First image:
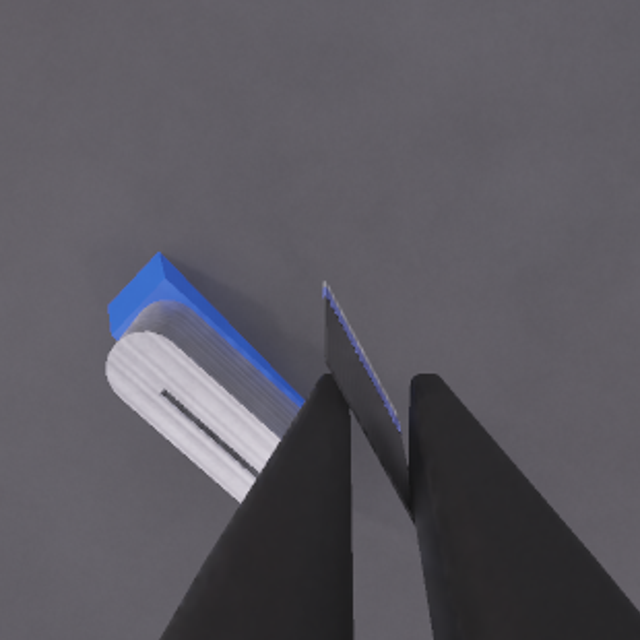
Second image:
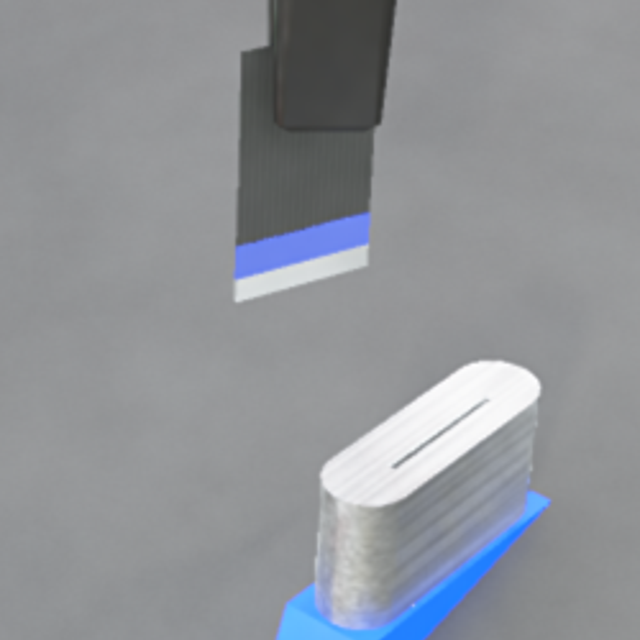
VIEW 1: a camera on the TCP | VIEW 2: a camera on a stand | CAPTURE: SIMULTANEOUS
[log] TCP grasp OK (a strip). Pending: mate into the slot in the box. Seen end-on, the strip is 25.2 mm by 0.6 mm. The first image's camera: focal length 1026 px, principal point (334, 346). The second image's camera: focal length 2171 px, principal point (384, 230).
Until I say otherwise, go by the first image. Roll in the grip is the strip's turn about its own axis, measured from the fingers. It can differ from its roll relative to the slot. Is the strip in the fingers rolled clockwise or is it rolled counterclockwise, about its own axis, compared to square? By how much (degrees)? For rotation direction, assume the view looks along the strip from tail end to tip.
27 degrees counterclockwise
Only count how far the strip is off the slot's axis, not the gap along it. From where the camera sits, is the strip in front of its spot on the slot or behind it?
in front
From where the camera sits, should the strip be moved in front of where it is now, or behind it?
behind
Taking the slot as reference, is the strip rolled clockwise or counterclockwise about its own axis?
clockwise
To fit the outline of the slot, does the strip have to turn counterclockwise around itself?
yes
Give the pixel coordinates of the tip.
(360, 349)
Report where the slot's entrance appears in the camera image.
(216, 439)
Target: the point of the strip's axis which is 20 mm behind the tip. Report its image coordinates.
(366, 388)
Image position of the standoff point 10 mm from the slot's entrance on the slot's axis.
(209, 461)
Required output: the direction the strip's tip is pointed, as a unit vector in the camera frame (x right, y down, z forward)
[-0.01, -0.28, 0.96]
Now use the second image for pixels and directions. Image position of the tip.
(301, 282)
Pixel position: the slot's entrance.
(441, 431)
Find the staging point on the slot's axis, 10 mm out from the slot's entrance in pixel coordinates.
(446, 377)
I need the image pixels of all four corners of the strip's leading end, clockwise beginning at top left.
(236, 299), (362, 264), (364, 266), (238, 301)
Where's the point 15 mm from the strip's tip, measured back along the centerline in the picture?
(305, 201)
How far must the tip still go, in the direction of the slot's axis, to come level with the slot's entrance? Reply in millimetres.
12.0 mm
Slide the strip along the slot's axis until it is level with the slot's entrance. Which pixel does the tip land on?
(298, 345)
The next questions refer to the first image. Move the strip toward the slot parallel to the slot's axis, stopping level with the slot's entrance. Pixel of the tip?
(359, 329)
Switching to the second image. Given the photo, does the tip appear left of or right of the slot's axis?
left
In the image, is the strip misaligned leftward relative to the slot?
Yes
